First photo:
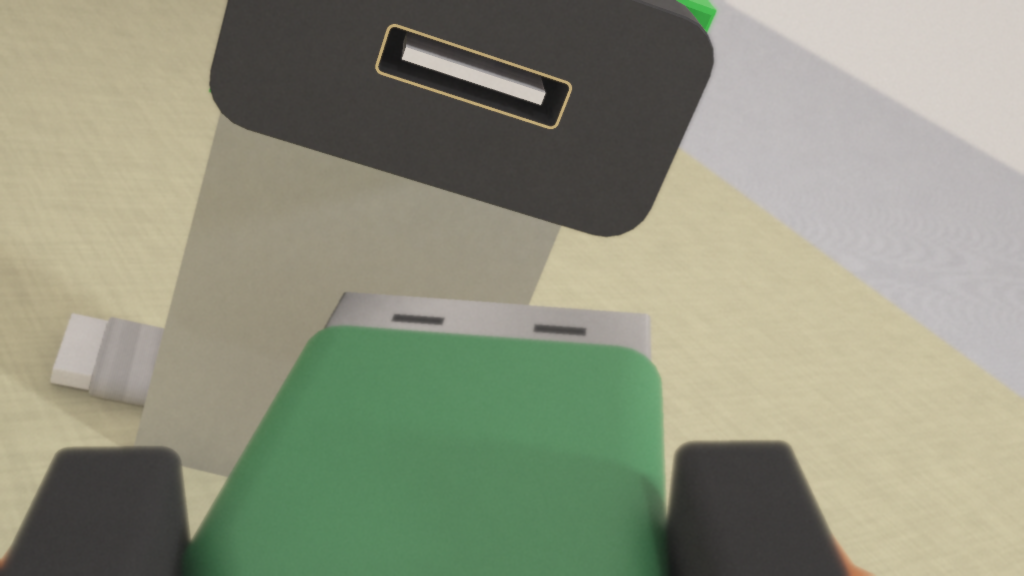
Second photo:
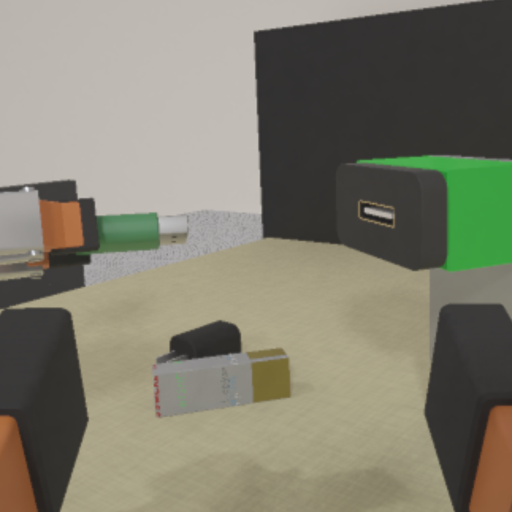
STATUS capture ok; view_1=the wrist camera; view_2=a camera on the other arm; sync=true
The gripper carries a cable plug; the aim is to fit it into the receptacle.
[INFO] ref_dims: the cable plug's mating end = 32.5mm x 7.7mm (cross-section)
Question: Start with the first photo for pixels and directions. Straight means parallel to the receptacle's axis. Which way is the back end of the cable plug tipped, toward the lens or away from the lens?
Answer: Toward the lens
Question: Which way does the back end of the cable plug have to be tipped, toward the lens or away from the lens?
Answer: Away from the lens
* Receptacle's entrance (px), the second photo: [375, 213]
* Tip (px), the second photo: [186, 229]
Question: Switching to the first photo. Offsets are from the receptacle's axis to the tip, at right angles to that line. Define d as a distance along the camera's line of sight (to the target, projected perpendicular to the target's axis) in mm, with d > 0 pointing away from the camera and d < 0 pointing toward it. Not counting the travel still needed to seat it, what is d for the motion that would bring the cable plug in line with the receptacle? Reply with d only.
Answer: 1.3
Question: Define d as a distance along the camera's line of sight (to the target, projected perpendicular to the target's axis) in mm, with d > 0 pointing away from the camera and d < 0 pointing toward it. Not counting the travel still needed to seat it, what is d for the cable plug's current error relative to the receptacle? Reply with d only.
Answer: -1.3
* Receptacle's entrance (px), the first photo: [474, 77]
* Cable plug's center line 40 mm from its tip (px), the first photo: [432, 569]
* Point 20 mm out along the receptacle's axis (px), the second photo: [338, 217]
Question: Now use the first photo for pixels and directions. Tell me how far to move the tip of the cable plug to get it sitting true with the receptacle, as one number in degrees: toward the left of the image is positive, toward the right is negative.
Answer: 9°
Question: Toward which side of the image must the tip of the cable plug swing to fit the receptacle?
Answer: Left
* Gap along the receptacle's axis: 92.6 mm
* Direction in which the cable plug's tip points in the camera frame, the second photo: [0.97, -0.06, 0.22]
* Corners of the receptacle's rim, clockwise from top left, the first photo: [391, 25], [570, 85], [554, 127], [376, 70]
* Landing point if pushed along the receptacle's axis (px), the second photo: [374, 211]
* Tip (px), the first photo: [494, 334]
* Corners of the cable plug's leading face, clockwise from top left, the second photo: [187, 214], [188, 232], [185, 243], [184, 227]
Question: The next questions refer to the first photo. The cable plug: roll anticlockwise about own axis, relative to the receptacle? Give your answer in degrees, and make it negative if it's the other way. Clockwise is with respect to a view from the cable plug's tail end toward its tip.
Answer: 18
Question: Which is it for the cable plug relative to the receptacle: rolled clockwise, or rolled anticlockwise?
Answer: Anticlockwise
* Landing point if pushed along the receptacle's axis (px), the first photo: [468, 71]
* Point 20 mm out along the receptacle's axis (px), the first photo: [478, 115]
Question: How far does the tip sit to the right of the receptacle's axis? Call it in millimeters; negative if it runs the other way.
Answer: -0.9
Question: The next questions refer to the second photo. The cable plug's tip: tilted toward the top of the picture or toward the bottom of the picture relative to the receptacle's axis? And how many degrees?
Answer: Down, 2°
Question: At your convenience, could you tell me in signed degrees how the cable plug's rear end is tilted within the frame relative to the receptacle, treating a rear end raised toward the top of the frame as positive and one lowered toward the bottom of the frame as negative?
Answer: +2°
